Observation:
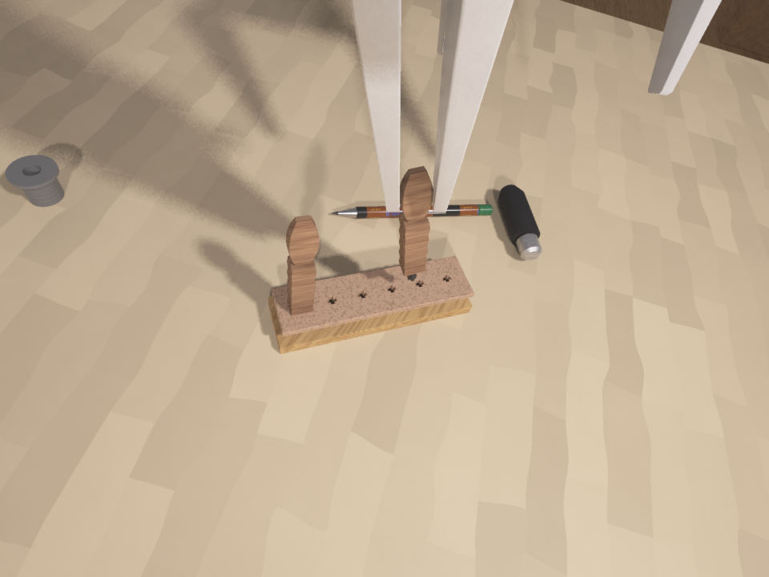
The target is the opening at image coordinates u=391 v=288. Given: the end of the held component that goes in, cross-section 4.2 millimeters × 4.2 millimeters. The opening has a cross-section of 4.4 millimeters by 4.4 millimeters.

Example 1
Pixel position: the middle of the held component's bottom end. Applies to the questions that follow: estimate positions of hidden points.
(411, 277)

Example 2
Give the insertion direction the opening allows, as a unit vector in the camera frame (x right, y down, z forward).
[-0.17, 0.55, 0.82]

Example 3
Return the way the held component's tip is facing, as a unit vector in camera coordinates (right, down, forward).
[0.02, 0.50, 0.86]

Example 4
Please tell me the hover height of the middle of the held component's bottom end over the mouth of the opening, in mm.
13 mm

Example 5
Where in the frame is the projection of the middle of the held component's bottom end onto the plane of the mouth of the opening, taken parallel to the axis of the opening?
(406, 292)

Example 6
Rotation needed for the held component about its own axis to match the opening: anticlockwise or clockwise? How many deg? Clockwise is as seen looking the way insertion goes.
Unclear from this view: probably between 13° clockwise and 22° anticlockwise. A closer look or another angle would help.

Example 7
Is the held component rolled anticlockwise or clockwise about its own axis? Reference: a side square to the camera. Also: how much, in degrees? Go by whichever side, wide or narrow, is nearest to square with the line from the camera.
Unclear from this view: somewhere between 5° clockwise and 30° anticlockwise. I'd look again from closer, or from another side.

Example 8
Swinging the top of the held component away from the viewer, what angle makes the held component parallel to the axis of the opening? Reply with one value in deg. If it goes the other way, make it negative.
+7

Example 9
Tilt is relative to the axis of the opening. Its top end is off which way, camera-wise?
Toward the camera.

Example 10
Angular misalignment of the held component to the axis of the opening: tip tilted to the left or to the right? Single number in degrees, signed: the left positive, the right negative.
-9

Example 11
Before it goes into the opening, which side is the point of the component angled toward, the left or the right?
It's angled toward the right.

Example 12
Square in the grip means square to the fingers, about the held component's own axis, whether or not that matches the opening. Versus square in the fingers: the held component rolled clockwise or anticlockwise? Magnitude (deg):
Unclear from this view: somewhere between 6° clockwise and 29° anticlockwise. I'd look again from closer, or from another side.
